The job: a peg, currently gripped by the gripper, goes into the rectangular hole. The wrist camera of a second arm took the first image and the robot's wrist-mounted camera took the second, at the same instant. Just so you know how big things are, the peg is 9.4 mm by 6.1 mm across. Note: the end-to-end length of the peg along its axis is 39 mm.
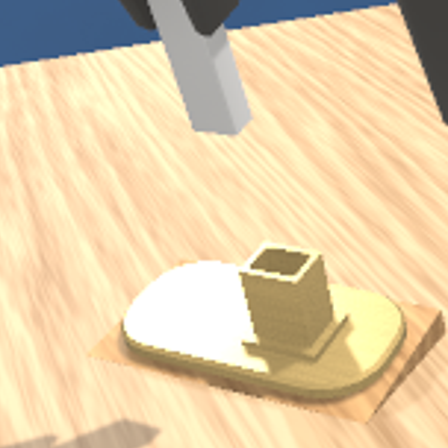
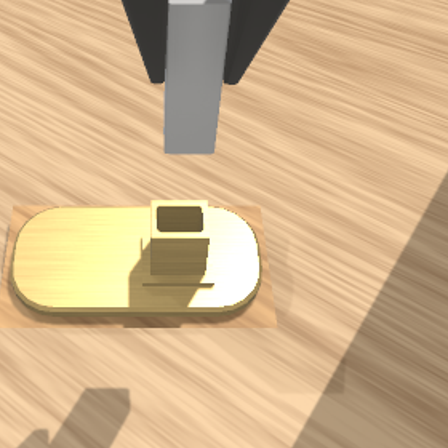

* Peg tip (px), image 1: [222, 123]
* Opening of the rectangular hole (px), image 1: [280, 261]
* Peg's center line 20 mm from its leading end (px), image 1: [191, 27]
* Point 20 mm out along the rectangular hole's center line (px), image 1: [260, 176]
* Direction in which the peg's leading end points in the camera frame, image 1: [0.16, 0.82, 0.55]
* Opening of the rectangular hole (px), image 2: [179, 218]
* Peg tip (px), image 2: [188, 140]
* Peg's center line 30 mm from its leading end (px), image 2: [196, 30]
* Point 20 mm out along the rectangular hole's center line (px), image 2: [183, 163]
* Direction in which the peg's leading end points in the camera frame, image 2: [0.01, 0.66, 0.75]
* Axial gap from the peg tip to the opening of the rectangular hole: 36 mm
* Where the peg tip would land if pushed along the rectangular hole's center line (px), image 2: [181, 244]
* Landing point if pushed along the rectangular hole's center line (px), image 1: [261, 282]
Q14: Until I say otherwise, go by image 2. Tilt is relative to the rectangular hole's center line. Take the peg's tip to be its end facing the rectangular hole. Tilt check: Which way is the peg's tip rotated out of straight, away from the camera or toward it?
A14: The tip is rotated 5.2° away from the camera.
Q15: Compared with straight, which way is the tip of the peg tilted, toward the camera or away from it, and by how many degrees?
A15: Away from the camera, 5.2°
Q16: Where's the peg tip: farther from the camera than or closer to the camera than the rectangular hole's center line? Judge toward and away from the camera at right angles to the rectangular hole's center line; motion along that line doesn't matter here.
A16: Closer
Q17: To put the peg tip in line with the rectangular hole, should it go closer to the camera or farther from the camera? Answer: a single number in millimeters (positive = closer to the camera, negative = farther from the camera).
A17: -7
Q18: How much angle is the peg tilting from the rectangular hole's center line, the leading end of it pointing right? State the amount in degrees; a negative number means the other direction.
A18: 0.2
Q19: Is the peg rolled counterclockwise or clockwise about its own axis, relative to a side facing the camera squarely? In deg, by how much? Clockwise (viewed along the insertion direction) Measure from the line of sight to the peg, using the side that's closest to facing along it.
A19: Counterclockwise, 5.0°
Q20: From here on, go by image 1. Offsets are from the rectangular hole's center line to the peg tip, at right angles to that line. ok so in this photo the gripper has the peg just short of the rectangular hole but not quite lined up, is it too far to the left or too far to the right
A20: too far to the left
